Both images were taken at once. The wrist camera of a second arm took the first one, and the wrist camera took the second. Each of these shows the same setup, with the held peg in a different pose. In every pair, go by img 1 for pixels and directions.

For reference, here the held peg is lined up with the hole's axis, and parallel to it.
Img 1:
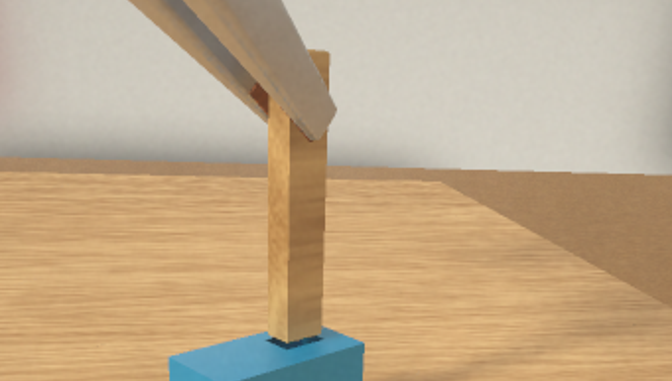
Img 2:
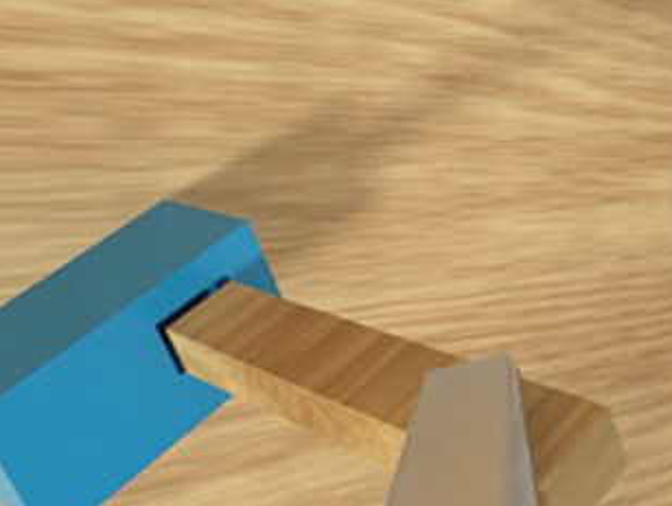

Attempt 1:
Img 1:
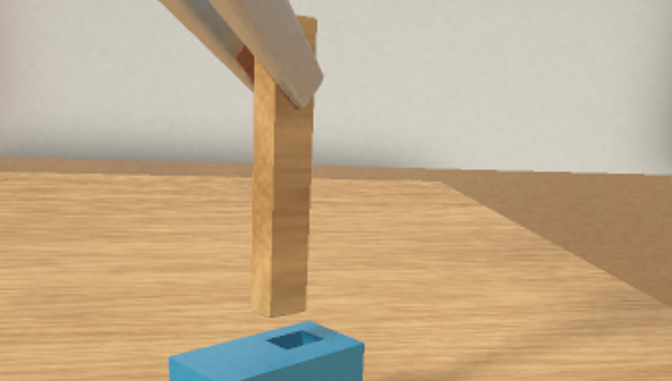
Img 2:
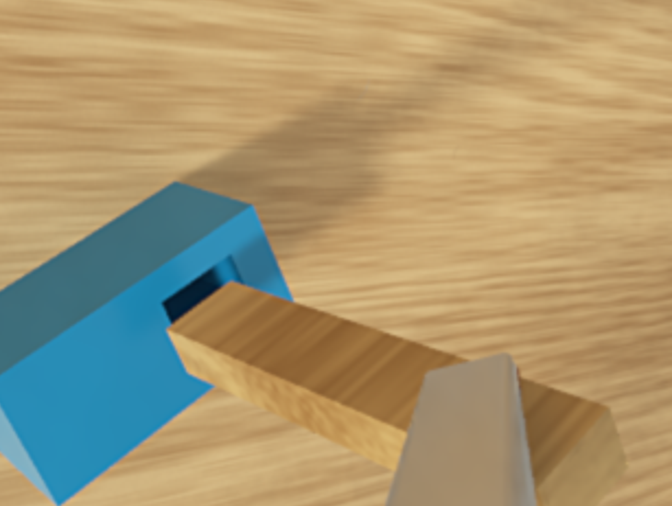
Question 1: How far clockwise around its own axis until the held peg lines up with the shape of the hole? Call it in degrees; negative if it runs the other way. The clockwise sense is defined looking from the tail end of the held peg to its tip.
0.0
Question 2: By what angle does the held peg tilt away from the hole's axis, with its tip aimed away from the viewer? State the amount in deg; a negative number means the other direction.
-2.2
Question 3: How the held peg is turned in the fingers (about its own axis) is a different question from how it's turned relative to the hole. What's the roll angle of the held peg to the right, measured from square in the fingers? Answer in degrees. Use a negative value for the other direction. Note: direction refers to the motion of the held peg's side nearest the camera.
0.0
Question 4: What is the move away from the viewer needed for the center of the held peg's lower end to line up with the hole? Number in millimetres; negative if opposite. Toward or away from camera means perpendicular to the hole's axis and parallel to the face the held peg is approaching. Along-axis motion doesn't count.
2.3
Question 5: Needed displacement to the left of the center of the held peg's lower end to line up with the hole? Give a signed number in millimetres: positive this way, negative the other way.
-5.2
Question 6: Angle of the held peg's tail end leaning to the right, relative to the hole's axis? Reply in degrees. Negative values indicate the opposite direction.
1.0
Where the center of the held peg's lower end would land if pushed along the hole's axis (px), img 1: [278, 341]
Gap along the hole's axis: 10.1 mm

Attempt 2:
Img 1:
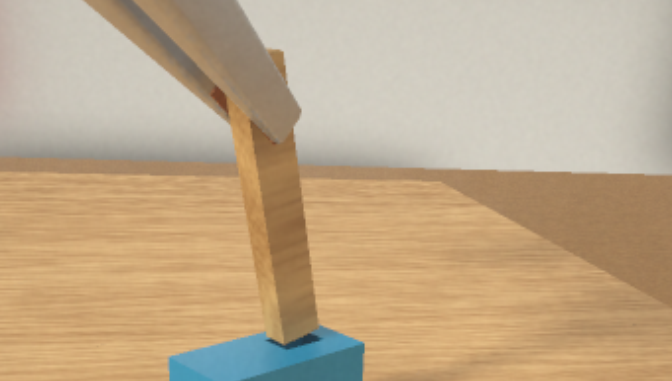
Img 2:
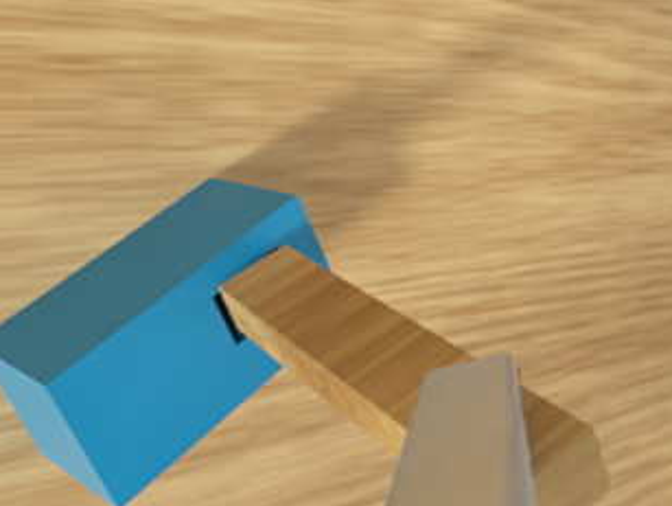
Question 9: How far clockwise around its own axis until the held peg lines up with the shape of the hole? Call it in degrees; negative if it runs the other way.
-1.5
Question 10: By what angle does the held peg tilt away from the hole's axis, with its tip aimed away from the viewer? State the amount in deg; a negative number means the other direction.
6.9
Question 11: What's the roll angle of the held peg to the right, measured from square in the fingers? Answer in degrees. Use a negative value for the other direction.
0.0
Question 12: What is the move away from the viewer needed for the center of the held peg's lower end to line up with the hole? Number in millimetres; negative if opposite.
-1.9
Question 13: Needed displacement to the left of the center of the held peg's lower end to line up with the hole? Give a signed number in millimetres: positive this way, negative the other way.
-0.7
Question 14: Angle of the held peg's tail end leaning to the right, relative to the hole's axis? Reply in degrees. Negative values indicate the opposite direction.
-8.2
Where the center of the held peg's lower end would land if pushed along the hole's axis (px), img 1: [292, 337]
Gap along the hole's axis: 1.4 mm

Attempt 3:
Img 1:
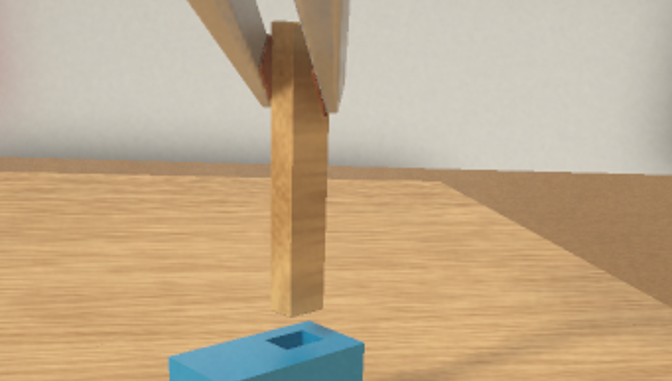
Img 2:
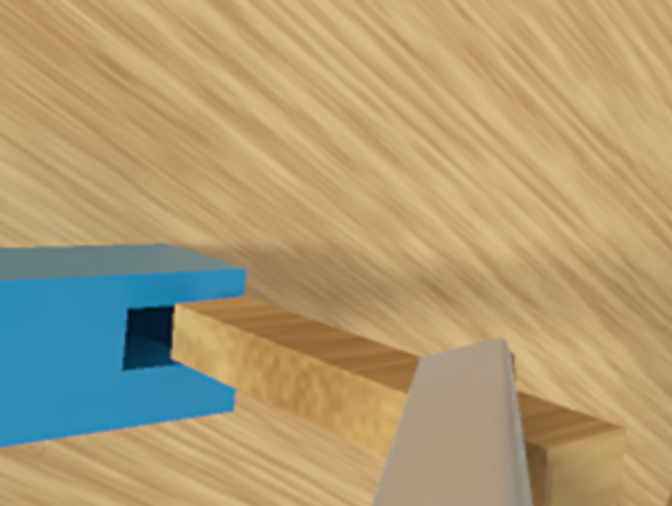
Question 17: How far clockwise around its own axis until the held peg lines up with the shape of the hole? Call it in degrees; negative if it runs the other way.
1.8
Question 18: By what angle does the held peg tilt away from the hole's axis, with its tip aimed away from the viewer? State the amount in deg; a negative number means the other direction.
0.0
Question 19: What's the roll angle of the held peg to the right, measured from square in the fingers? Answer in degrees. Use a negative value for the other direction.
-30.3
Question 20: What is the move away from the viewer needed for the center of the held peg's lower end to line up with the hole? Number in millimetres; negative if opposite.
-4.7
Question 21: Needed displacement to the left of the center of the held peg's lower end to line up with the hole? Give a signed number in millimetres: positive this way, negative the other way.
0.5
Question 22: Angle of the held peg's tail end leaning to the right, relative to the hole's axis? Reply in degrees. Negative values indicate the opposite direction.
0.0
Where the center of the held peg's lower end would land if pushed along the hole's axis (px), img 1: [296, 334]
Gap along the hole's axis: 8.3 mm
